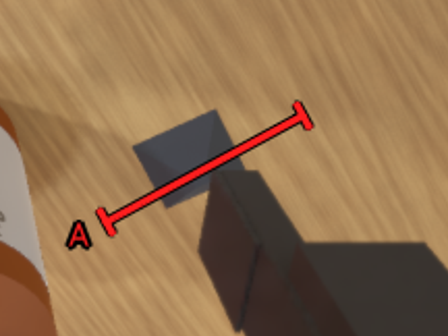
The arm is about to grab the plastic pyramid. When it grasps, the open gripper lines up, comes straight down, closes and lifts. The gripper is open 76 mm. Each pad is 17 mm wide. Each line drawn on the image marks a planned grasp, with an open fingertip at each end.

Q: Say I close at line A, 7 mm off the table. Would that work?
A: No.
